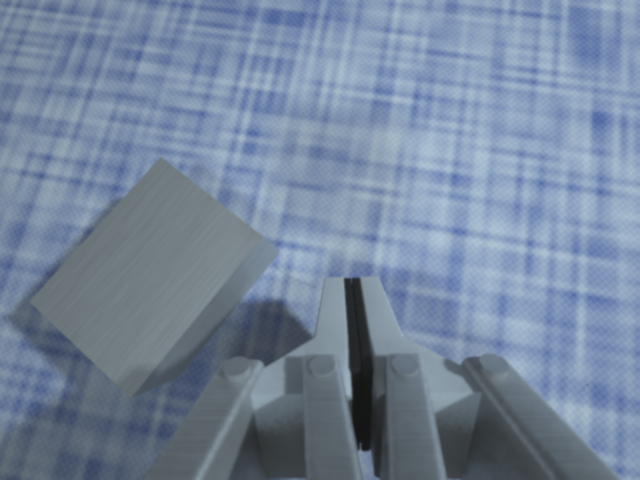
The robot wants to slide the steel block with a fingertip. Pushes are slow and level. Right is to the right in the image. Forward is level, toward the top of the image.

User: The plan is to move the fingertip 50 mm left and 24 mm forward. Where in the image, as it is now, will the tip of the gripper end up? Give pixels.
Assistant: (185, 230)

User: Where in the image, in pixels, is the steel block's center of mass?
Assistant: (170, 274)

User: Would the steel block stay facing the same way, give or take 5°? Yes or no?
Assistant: No
